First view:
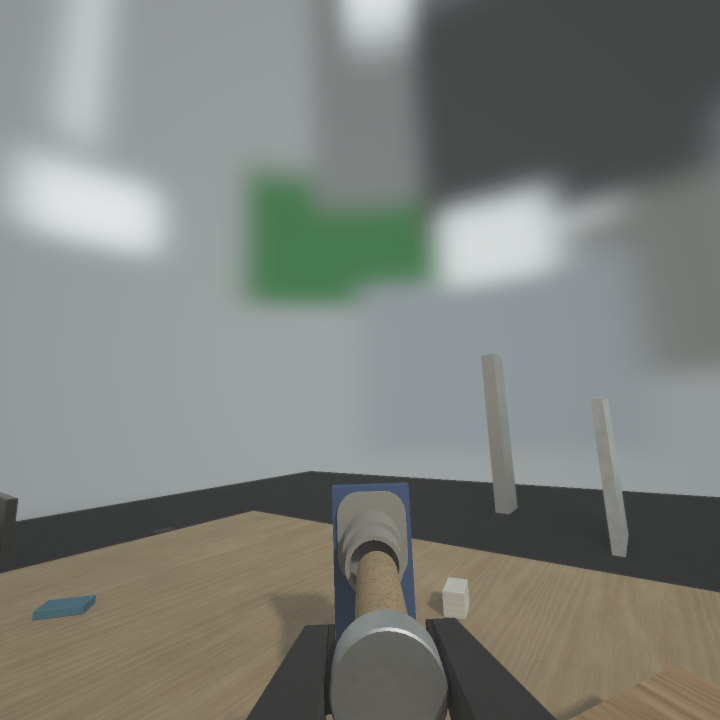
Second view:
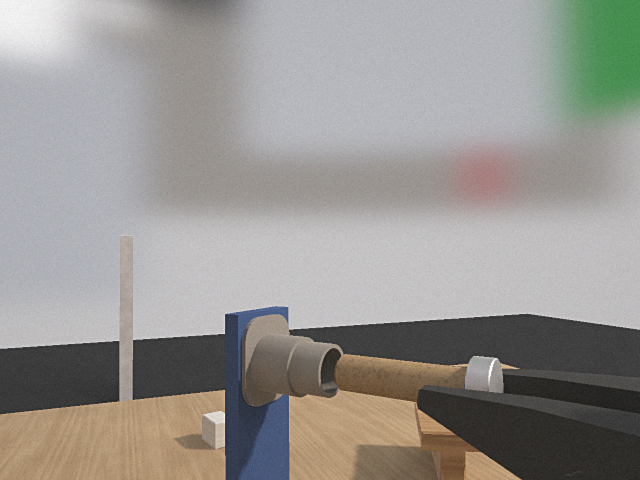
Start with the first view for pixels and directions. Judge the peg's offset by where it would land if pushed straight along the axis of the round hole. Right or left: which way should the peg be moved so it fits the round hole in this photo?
left

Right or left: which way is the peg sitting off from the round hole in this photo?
right
